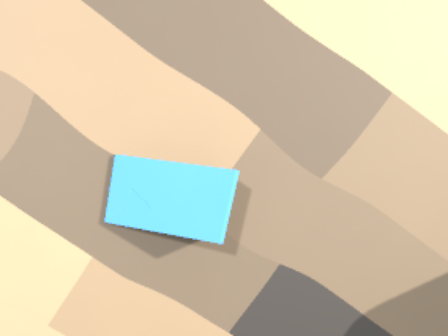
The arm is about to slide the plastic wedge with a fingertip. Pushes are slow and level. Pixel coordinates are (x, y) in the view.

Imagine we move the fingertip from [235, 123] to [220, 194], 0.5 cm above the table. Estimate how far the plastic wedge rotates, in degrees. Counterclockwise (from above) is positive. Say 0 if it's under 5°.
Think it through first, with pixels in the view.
In the view, it goes mostly down.
The center of mass is at [180, 199].
The push's line passes right of the center of mass.
Pushing down, right of the center of mass, turns it clockwise.
Answer: -20
